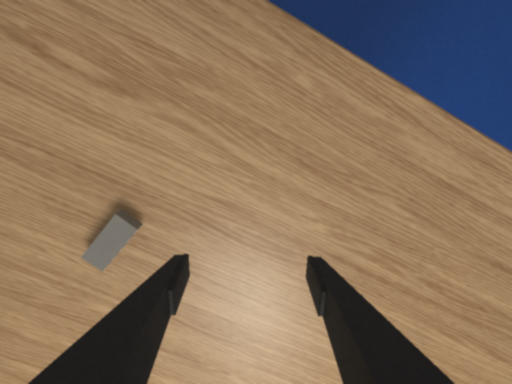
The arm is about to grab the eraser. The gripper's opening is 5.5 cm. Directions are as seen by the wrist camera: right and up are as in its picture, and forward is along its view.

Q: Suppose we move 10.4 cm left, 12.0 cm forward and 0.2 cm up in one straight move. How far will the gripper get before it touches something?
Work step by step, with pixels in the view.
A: Path of the gripper's tip: (248, 265) to (139, 227)
Height above the table: 12.1 cm to 0.4 cm
After 14.7 cm, a finger hits the eraser at (113, 234).
Answer: About 14.7 cm

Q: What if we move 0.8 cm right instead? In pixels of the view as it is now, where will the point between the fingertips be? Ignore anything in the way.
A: (265, 265)

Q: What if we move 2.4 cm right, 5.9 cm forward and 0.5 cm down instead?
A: (285, 249)
